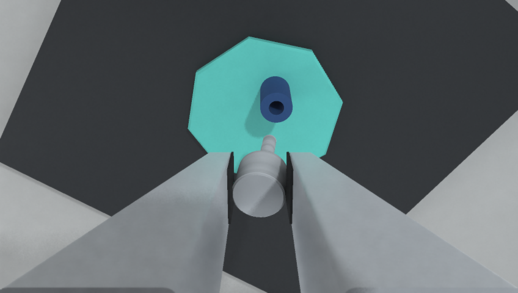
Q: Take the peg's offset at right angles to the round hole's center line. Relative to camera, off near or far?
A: Far
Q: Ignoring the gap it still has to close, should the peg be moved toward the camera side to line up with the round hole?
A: Yes
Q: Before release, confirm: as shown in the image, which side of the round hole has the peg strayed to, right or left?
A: Left
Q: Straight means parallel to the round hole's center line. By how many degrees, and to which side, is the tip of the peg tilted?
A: 7° to the right
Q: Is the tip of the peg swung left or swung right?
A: It's swung right.
